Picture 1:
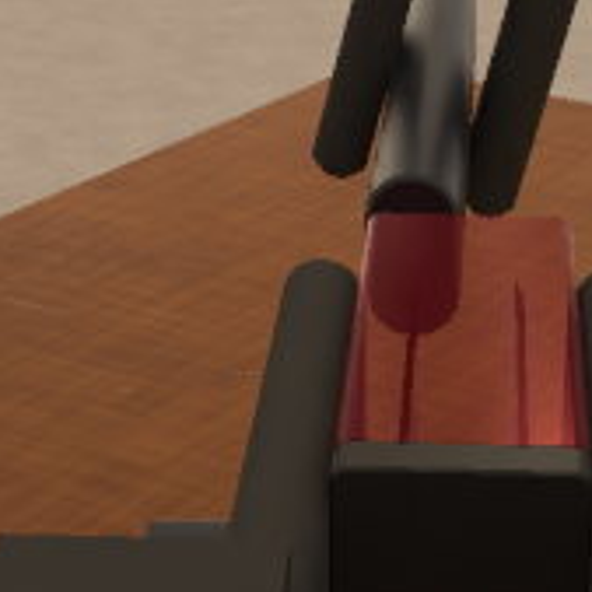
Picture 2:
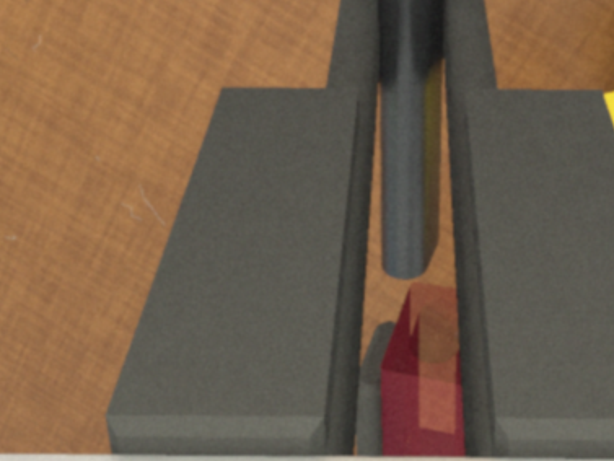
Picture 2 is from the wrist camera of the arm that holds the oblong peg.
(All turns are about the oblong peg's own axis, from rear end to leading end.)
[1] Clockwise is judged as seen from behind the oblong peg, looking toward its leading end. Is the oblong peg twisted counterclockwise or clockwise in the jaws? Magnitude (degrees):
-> Clockwise, 16.2°

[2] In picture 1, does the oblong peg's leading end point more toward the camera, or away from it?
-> Toward

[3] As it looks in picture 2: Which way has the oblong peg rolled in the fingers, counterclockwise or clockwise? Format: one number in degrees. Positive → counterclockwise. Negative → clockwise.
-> -16.2
